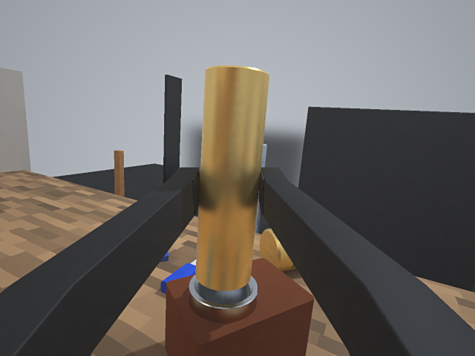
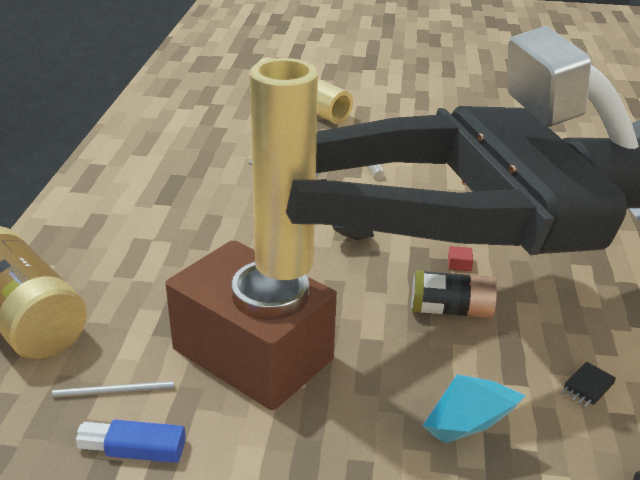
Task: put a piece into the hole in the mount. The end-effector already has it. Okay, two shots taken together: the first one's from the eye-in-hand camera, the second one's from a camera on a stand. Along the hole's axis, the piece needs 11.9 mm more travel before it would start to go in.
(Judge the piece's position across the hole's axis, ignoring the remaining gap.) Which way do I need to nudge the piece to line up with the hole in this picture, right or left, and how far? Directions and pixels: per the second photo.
Left, 7.6 mm

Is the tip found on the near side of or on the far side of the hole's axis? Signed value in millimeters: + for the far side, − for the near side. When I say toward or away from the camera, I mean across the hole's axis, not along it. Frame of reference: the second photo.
1.7

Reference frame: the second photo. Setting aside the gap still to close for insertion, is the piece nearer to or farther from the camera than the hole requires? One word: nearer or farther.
farther

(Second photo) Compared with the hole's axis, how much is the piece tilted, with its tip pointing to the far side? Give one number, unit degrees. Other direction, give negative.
0.0
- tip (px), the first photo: (223, 273)
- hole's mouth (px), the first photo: (223, 284)
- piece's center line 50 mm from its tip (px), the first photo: (229, 188)
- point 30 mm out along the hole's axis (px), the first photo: (227, 238)
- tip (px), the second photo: (284, 262)
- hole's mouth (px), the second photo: (270, 281)
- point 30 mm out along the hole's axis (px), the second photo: (269, 235)
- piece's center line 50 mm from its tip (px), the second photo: (284, 180)
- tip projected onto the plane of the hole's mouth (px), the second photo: (284, 279)
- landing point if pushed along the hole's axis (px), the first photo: (222, 292)
